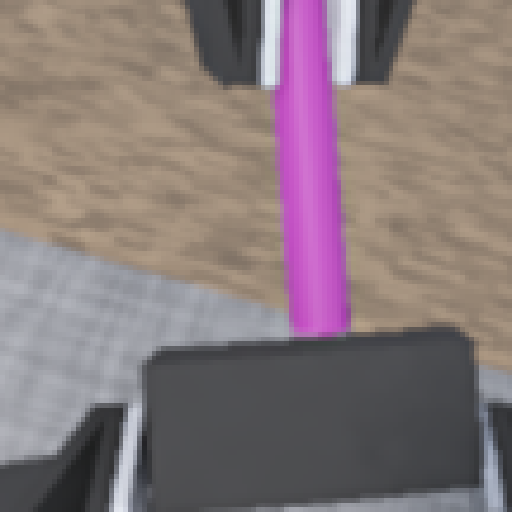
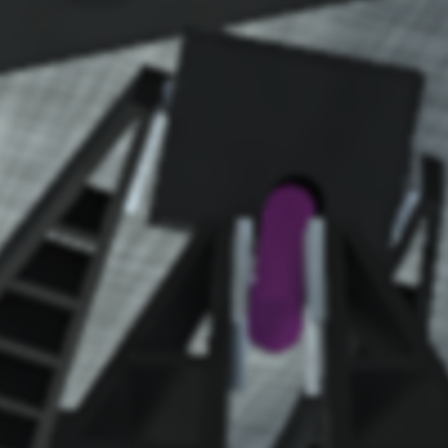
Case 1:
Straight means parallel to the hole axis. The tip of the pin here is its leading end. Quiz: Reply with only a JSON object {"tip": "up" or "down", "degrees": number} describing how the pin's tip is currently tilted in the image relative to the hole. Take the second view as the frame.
{"tip": "up", "degrees": 7}
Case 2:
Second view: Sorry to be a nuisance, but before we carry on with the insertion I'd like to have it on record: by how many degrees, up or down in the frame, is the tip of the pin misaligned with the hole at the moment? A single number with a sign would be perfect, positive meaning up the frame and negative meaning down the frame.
+7°
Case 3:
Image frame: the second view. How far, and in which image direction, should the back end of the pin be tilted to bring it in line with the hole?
2° to the right
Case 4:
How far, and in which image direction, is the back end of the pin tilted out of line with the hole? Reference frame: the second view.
2° to the left
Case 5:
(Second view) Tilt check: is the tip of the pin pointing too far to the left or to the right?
right
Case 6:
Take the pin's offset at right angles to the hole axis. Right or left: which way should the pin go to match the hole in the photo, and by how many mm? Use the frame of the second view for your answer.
Right, 1.0 mm
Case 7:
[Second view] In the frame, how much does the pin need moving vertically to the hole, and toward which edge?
0.9 mm, toward the top edge
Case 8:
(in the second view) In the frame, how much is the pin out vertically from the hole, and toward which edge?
0.9 mm, toward the bottom edge
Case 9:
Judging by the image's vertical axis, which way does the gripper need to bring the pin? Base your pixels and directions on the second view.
Up
